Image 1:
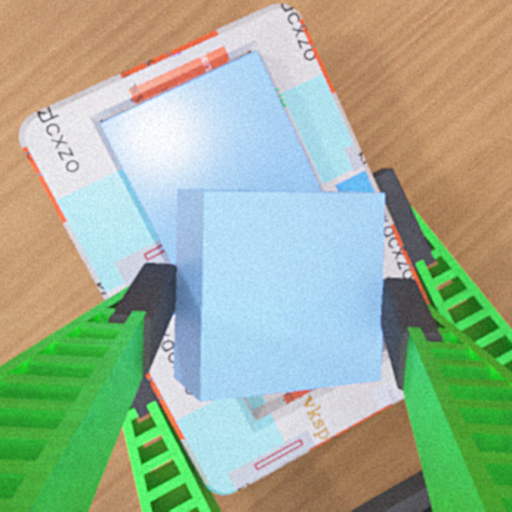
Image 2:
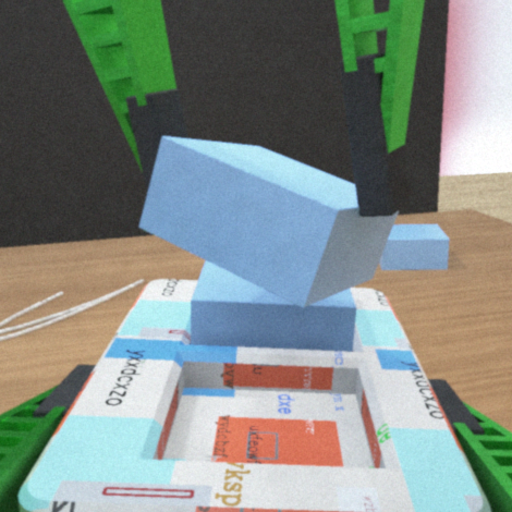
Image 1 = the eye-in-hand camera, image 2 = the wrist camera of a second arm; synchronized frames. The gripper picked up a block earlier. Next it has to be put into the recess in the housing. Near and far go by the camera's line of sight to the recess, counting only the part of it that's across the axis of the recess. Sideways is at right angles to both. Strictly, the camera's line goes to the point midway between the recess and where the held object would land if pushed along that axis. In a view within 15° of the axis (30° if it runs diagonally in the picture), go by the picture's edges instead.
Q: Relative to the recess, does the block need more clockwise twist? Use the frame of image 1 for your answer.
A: No.
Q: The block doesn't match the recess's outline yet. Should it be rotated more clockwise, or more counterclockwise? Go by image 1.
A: It should be rotated more counterclockwise.
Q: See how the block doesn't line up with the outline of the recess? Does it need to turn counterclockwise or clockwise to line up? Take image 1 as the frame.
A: counterclockwise
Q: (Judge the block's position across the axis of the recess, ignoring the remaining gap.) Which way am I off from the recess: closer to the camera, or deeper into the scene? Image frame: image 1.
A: Closer to the camera.
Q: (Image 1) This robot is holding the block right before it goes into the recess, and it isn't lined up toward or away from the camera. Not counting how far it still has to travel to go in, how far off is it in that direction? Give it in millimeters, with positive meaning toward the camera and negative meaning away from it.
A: +24.3 mm
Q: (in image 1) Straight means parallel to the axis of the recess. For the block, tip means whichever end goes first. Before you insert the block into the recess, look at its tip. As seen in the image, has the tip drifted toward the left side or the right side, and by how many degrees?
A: The left side, 15 degrees
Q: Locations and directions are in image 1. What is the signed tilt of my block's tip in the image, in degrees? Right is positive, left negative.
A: -15°
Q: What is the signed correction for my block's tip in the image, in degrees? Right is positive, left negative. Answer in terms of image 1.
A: 15°
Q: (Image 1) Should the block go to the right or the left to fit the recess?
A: It should go to the right.
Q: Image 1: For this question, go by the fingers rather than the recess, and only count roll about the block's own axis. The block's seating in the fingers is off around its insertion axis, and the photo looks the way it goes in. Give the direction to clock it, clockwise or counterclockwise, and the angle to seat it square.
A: clockwise, 3°
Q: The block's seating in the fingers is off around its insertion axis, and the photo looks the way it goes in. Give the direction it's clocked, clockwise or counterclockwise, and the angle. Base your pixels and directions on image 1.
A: counterclockwise, 3°
